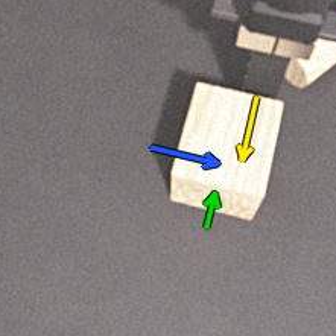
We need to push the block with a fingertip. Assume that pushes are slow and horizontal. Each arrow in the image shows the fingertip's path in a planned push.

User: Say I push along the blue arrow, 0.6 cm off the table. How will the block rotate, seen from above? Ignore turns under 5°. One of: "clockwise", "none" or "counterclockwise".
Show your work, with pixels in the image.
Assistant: The push goes from (152, 147) to (217, 163).
In the image, it goes mostly right.
The center of mass is at (224, 153). Projected to the push's height, it's at (221, 163).
The push's line passes through the center of mass.
Pushing right, through the center of mass, slides it with almost no turn.
Answer: none
